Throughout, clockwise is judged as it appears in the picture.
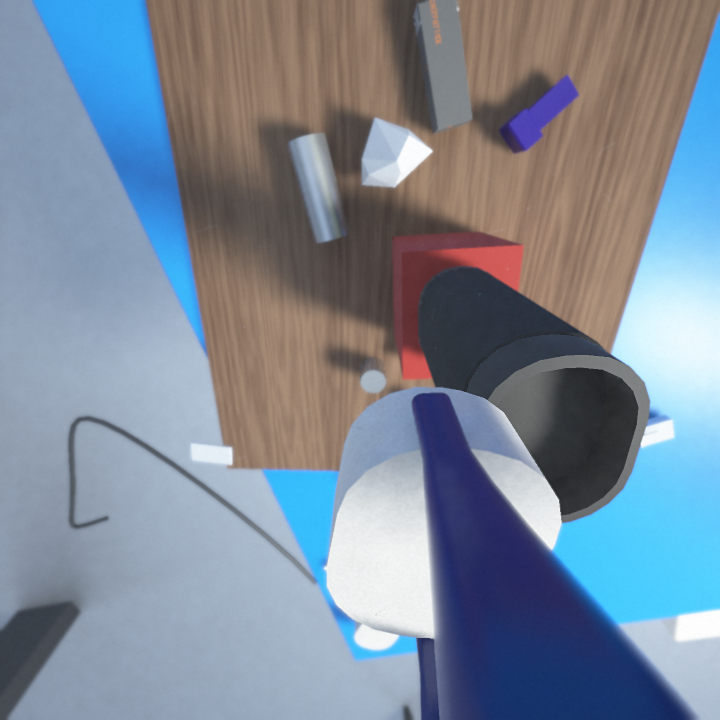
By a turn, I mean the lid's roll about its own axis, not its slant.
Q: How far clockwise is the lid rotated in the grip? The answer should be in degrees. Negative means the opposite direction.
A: 13
